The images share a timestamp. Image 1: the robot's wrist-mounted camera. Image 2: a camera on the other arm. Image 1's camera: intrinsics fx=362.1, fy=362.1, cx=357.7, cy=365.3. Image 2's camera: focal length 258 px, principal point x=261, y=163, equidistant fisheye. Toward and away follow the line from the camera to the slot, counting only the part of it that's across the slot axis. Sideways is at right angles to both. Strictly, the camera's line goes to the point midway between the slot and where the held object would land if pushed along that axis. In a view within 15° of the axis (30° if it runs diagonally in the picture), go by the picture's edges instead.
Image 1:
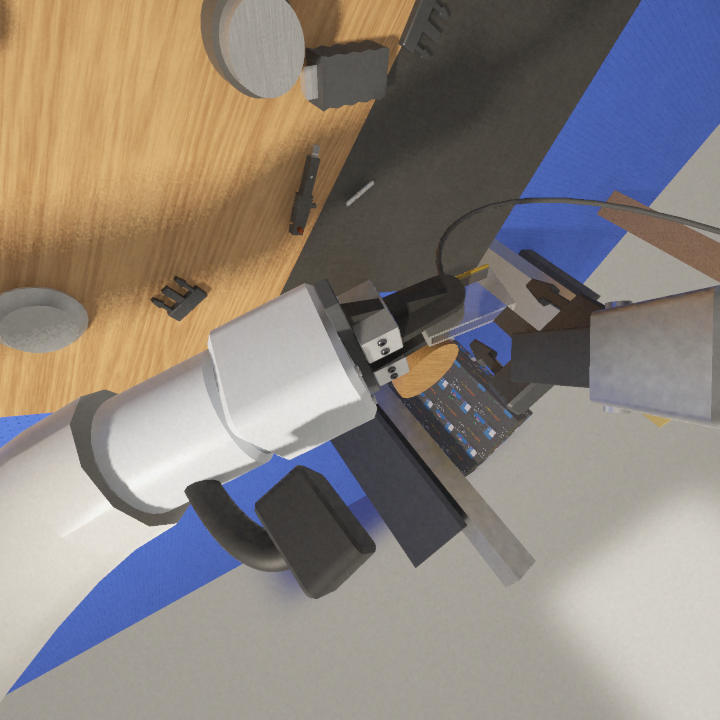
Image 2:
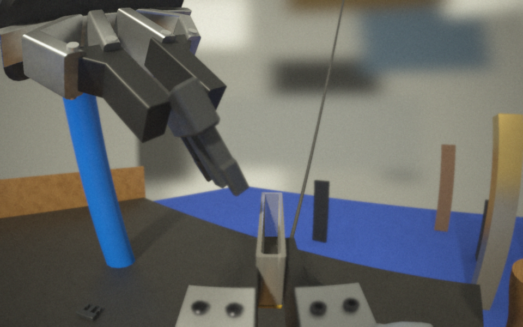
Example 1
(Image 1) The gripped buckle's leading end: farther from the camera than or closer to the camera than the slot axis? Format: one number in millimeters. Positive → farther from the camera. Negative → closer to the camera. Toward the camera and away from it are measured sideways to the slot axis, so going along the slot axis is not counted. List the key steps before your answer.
Image 1: leading end at x=503, y=316, slot at x=471, y=325
Image 2: leading end at x=224, y=183, slot at x=271, y=218
Let g be the gap along the axis, d the offset away from image 1's camera, and s the offset to the right in image 1
s ≈ 12.4 mm
In image 1 it looks 3.2 mm out along the axis: 0.9 g + 0.44 d - 0.02 s = 3.2
In image 2 it looks -17.1 mm across the axis (right is positive): 0.93 d - 0.37 s = -17.1
Solving: g = 10.4 mm, d = -13.5 mm
Final answer: -13.5

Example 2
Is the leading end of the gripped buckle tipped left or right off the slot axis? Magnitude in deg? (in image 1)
left, 9°

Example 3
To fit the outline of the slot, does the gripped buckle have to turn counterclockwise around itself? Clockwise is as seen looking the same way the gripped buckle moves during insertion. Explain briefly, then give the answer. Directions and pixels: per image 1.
Across its leading end, its midline runs from x=472, y=348 to x=536, y=281
Matched to the slot, that would run from x=462, y=332 to x=544, y=300
So it's rolled about 34° counterclockwise
Final answer: no

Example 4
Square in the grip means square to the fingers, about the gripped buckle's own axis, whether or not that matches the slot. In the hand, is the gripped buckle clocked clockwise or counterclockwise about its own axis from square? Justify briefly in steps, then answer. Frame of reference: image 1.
Across its leading end, its midline runs from x=472, y=348 to x=536, y=281
Square in the fingers, that would run from x=486, y=353 to x=522, y=274
So it's rolled about 25° clockwise
Final answer: clockwise

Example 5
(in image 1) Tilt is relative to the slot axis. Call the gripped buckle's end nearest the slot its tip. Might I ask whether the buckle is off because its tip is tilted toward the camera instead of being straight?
No

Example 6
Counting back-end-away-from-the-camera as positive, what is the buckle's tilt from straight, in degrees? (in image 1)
-25 degrees

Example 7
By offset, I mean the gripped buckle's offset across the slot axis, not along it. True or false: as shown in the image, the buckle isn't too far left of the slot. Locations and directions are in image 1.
True
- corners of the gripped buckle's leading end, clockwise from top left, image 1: x=532, y=277, x=540, y=285, x=476, y=351, x=468, y=345
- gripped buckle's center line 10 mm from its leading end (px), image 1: x=517, y=328
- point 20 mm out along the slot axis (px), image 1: x=493, y=362
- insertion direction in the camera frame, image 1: [-0.32, -0.82, 0.47]
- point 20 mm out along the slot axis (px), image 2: x=272, y=165
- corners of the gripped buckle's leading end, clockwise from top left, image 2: x=206, y=180, x=216, y=174, x=250, y=186, x=236, y=196
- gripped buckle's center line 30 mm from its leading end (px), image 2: x=182, y=110
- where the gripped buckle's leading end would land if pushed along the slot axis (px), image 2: x=226, y=208
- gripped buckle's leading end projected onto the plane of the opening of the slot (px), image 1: x=490, y=296

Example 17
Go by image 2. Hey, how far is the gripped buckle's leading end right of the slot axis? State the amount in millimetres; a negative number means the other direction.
-16.3

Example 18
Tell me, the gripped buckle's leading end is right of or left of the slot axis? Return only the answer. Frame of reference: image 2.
left
